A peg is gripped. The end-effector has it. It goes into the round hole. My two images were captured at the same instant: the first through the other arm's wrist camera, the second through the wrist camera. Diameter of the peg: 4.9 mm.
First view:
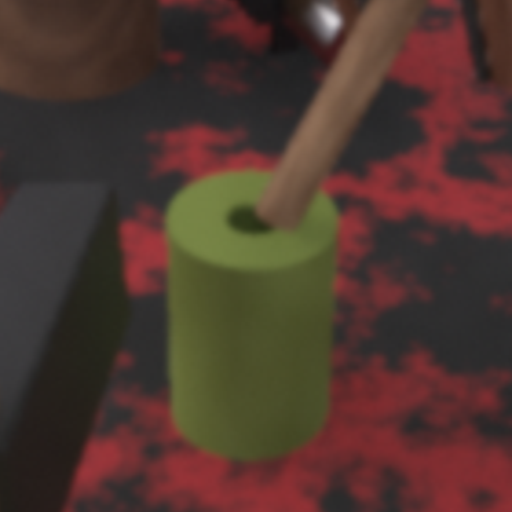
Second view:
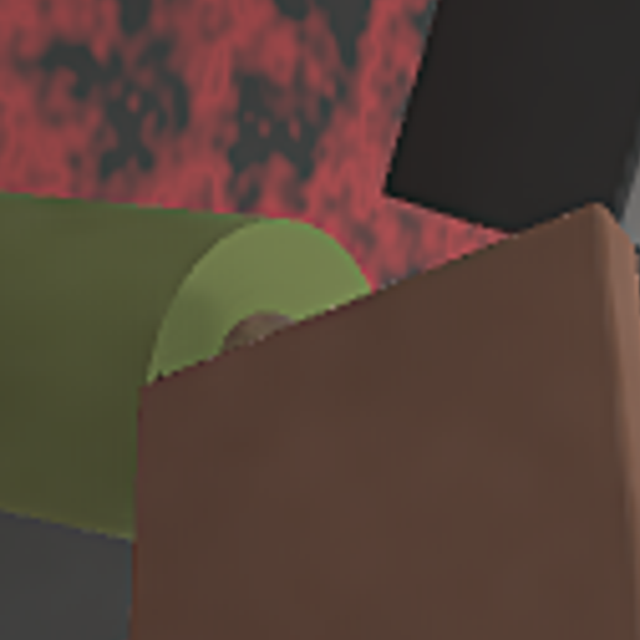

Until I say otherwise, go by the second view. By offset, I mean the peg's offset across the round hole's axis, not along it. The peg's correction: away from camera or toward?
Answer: Away from the camera.
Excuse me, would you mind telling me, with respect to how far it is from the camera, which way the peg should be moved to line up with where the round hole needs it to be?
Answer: Farther from the camera
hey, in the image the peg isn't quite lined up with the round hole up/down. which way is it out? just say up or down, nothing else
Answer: up
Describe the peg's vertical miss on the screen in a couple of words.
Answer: Too far up
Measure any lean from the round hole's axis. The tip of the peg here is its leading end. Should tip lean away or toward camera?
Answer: toward
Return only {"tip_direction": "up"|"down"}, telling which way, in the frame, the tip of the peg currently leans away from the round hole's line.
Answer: {"tip_direction": "up"}
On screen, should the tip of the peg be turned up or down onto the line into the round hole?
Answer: down
